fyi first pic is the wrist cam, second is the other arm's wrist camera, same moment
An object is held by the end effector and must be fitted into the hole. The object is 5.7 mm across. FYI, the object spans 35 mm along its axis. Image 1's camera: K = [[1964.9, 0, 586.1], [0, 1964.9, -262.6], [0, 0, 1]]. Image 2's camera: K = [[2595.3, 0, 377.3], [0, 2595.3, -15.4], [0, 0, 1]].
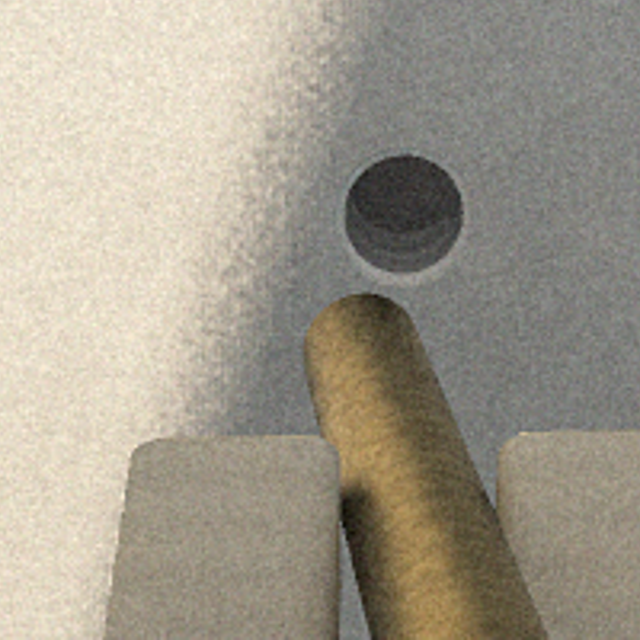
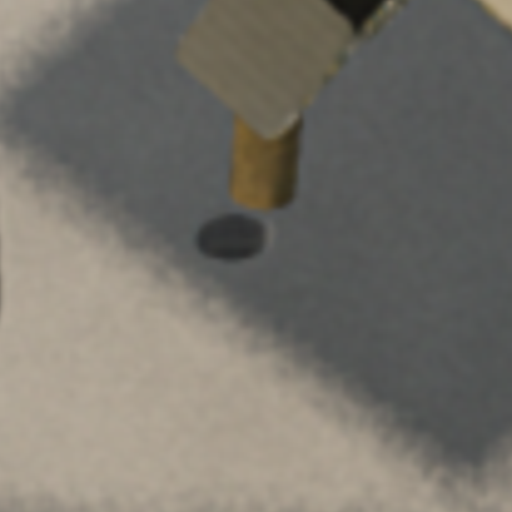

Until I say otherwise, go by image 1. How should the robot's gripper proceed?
Swing the object's tail end 8 degrees to the left, pivoting on its tip. Move the object 2 mm to the right and 5 mm nearer to the camera. Then push it straight in.
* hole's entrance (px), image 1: (403, 217)
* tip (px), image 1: (361, 351)
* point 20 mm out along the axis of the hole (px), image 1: (402, 340)
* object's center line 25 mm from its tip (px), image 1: (441, 590)
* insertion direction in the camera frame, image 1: [-0.09, -0.02, 1.00]
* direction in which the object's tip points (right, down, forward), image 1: [-0.23, -0.04, 0.97]
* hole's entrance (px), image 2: (232, 232)
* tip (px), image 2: (262, 191)
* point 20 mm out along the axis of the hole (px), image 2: (224, 46)
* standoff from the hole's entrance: 8 mm
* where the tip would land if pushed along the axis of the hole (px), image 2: (264, 262)
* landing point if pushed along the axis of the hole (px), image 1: (364, 302)
